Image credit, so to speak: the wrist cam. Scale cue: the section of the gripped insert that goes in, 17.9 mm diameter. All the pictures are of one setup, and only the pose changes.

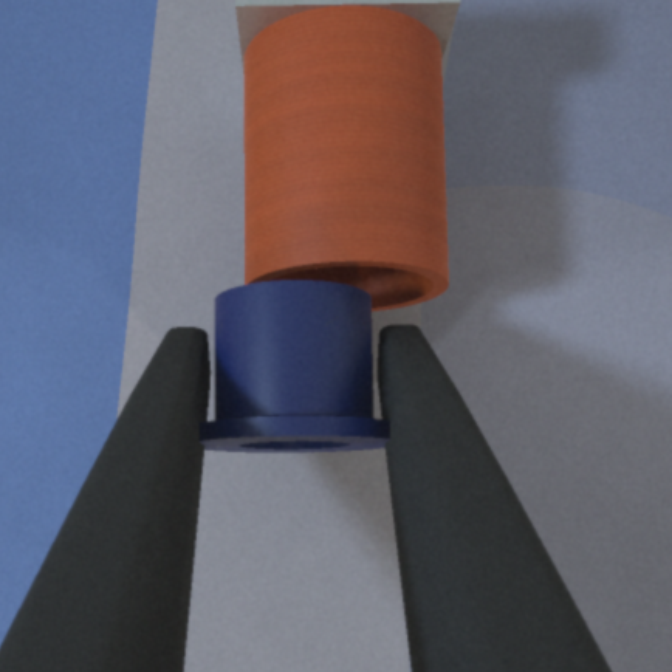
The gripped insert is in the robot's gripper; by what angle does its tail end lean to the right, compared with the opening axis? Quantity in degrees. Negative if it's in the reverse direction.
0
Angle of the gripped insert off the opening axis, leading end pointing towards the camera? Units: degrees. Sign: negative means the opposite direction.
0
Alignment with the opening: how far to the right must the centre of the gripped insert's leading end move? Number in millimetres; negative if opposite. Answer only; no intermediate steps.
6
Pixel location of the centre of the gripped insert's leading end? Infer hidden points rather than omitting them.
(293, 301)
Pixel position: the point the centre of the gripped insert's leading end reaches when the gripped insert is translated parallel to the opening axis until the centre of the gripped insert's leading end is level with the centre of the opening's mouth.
(292, 289)
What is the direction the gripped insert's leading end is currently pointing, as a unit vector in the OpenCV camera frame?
[-0.01, -0.99, 0.11]

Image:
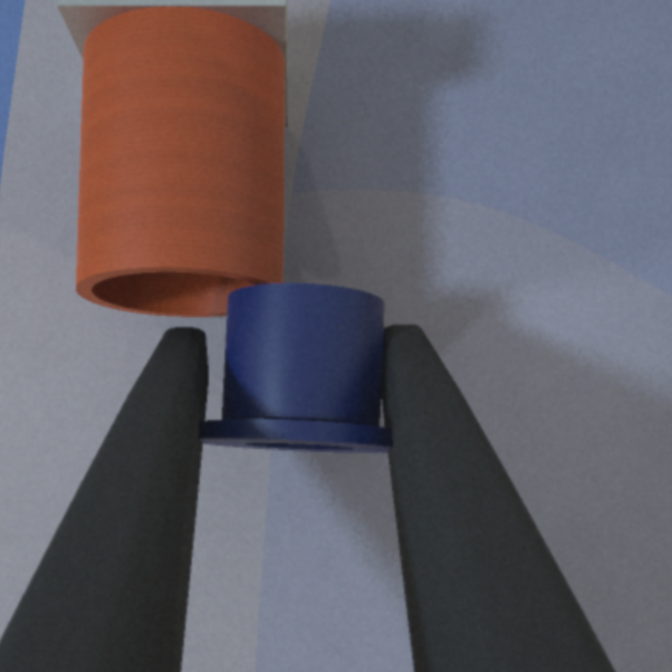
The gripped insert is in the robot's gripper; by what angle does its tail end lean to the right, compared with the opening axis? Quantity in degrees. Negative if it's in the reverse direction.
-2
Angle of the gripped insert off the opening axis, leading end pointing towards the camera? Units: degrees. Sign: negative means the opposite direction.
1
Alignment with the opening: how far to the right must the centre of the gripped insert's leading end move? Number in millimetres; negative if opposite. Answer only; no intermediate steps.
-14
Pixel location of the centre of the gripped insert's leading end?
(305, 301)
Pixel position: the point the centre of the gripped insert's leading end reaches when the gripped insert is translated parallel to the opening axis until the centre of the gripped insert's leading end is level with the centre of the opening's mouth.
(305, 297)
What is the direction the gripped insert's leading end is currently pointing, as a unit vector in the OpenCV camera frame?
[0.05, -1.00, 0.08]

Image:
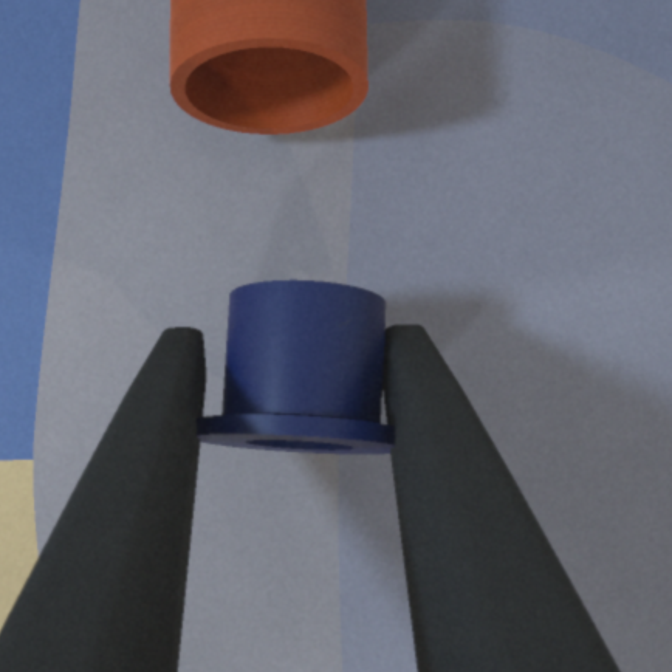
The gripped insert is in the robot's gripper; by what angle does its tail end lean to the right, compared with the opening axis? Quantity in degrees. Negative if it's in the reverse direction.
-4
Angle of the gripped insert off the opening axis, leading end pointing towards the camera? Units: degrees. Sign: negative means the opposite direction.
0
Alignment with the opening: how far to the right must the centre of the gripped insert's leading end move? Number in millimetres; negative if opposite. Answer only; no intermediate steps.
-4
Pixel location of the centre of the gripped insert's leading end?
(307, 301)
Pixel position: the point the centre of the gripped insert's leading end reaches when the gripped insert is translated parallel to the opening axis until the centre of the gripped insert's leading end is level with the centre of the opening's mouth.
(304, 90)
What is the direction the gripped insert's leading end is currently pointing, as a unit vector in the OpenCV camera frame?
[0.06, -0.99, 0.11]

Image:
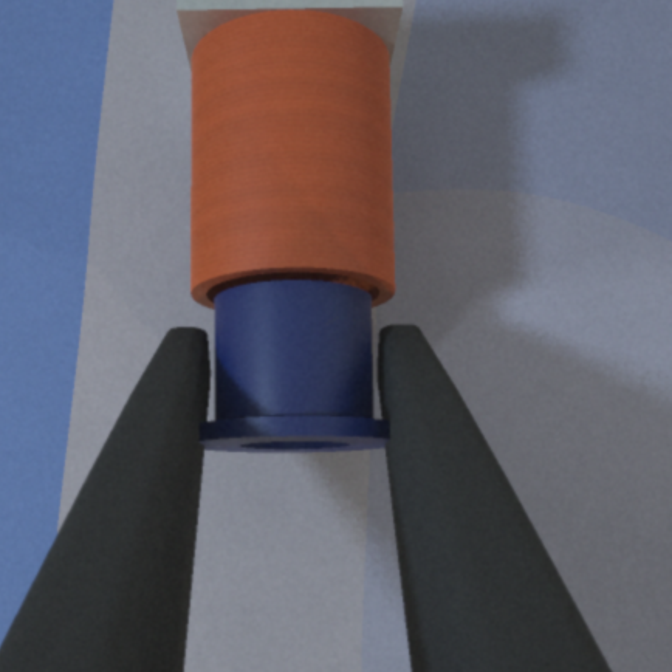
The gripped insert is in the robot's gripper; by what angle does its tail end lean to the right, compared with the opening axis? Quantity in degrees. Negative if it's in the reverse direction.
0
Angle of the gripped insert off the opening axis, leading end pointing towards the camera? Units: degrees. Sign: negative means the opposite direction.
0
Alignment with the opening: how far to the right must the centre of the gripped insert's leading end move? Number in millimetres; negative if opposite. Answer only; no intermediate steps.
0
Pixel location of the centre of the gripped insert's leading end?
(293, 301)
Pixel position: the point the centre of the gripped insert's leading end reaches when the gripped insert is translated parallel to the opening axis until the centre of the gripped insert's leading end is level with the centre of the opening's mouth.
(292, 295)
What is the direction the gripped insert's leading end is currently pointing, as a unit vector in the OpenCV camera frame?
[-0.01, -0.99, 0.11]

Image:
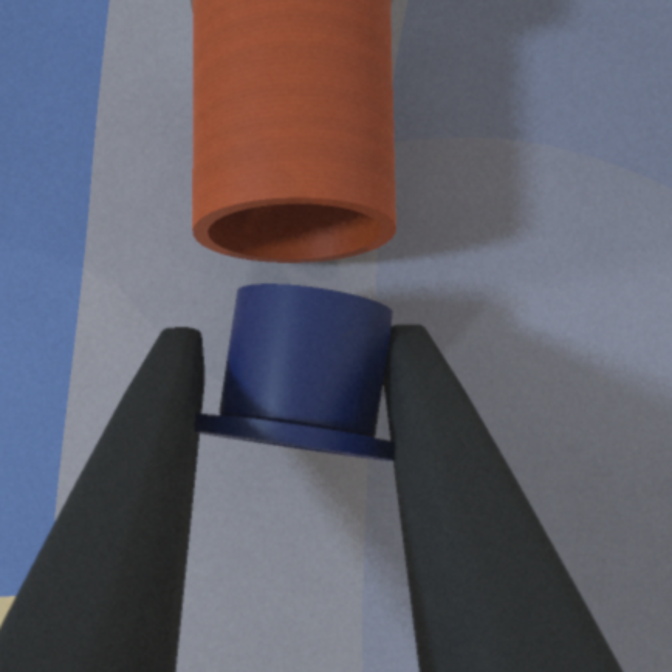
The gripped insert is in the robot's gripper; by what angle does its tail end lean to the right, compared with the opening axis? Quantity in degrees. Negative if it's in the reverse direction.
-9
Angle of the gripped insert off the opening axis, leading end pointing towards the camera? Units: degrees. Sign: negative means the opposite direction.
3
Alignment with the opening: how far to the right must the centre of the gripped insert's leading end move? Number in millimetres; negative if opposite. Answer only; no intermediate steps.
-2
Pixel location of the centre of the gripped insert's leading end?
(314, 303)
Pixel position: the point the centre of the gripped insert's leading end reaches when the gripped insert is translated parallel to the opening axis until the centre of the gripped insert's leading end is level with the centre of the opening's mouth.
(313, 234)
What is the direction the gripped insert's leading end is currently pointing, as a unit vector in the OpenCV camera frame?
[0.14, -0.99, 0.05]

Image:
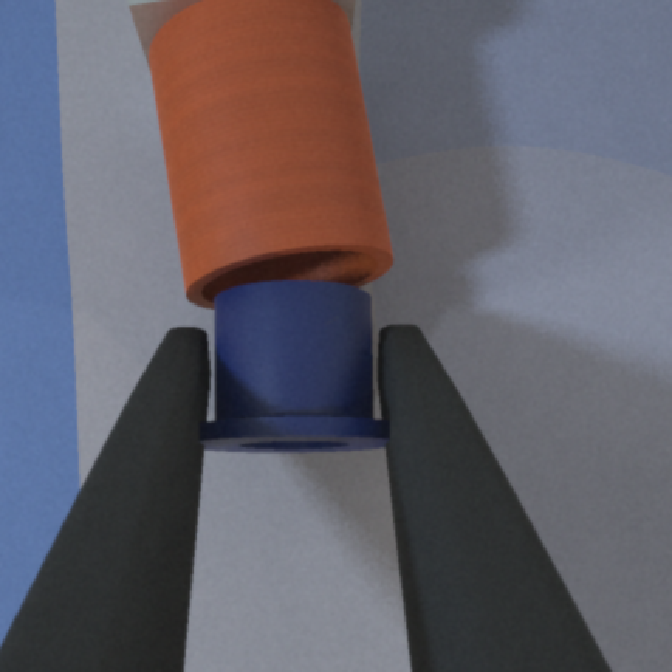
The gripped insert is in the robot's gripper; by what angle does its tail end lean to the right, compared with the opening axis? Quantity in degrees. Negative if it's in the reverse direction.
-9
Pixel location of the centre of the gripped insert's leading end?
(293, 301)
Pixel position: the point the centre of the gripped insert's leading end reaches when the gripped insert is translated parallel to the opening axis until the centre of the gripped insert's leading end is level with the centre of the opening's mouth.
(290, 288)
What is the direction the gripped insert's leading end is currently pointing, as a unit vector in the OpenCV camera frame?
[-0.01, -0.99, 0.11]

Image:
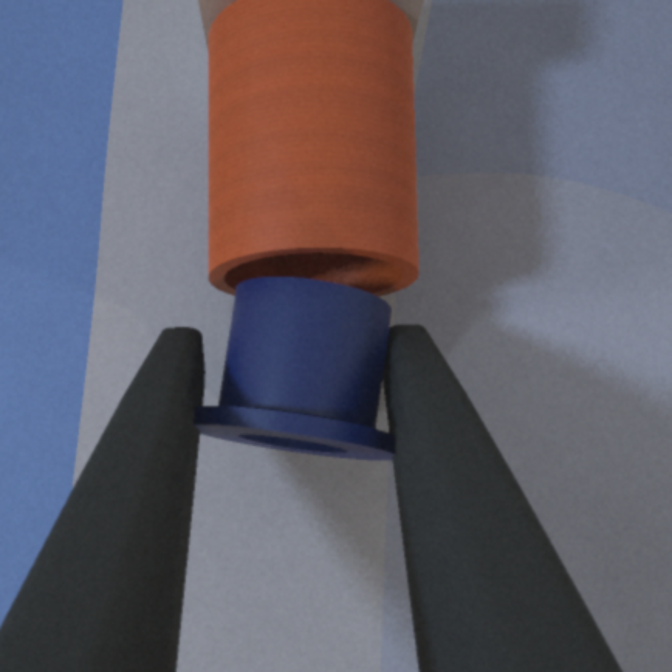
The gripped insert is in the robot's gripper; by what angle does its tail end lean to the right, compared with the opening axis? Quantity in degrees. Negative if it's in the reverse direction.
-9
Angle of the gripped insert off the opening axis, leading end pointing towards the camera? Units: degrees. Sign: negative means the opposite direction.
-1
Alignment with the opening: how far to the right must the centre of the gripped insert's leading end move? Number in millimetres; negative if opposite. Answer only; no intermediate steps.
0
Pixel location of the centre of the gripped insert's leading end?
(313, 301)
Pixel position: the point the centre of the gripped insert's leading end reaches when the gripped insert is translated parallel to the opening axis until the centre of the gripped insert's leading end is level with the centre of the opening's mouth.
(313, 286)
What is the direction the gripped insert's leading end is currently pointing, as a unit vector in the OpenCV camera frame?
[0.14, -0.98, 0.12]

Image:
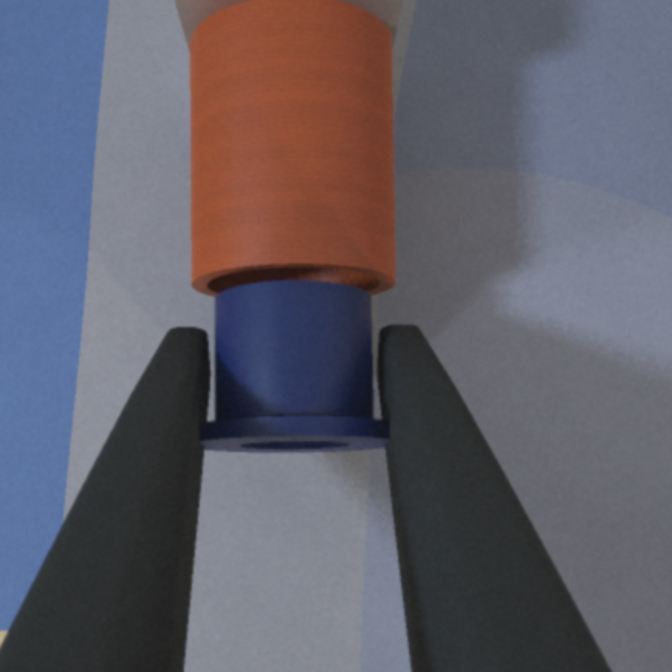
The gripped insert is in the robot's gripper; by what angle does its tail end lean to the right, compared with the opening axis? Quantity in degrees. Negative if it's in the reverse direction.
0
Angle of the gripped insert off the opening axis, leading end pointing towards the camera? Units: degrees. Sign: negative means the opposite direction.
-4
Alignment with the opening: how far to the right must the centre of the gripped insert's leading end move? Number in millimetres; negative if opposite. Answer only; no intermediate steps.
0
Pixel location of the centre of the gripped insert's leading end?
(293, 301)
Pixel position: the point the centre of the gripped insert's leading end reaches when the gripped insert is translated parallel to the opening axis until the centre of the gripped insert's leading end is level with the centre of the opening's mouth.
(292, 285)
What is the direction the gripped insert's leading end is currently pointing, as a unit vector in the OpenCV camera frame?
[-0.01, -0.99, 0.11]
